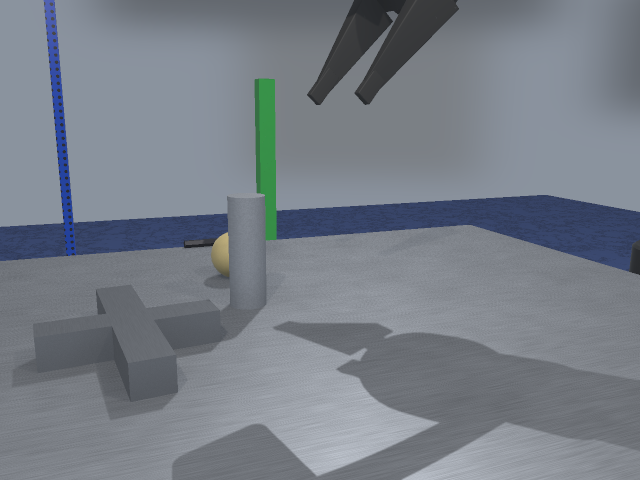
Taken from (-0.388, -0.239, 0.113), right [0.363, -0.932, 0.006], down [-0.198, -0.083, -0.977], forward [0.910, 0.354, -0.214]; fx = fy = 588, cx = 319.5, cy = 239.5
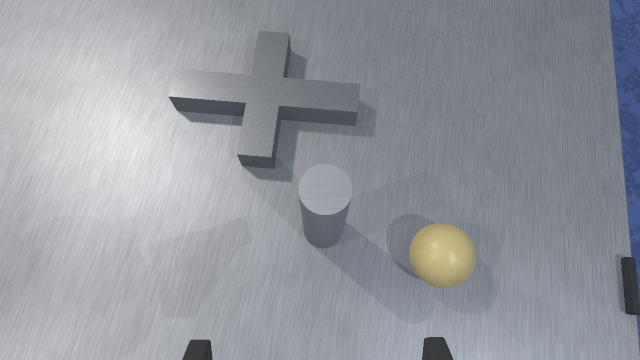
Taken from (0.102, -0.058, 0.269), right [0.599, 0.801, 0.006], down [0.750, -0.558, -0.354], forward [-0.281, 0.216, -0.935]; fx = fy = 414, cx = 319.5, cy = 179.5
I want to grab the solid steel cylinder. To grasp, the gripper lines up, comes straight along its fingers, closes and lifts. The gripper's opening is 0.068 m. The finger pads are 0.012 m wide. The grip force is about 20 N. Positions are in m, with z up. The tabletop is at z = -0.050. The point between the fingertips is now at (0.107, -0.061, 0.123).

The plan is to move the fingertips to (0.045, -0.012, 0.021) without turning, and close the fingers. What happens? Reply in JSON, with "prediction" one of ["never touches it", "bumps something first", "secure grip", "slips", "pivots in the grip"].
{"prediction": "secure grip"}

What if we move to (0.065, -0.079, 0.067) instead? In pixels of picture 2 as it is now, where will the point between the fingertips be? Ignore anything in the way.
(234, 299)

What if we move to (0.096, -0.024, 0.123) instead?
(384, 260)
